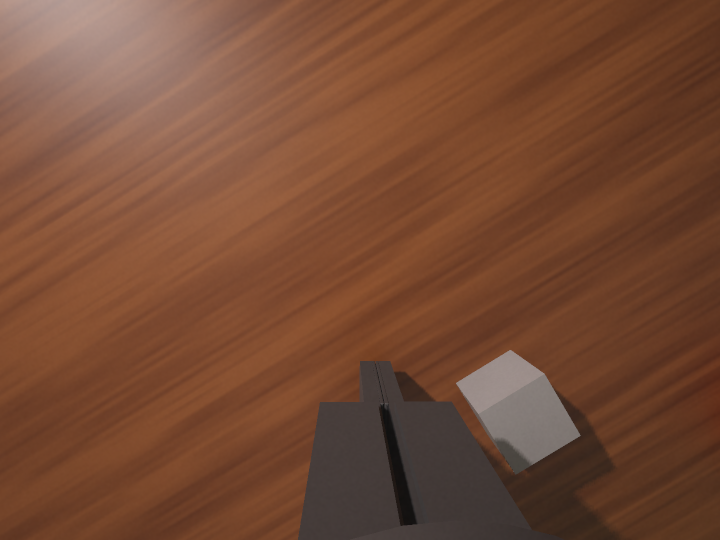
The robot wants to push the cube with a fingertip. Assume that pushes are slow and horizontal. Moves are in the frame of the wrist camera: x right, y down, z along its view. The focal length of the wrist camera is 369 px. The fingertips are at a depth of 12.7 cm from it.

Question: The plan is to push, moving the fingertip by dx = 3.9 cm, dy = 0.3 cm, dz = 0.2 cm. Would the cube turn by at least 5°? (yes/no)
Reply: yes
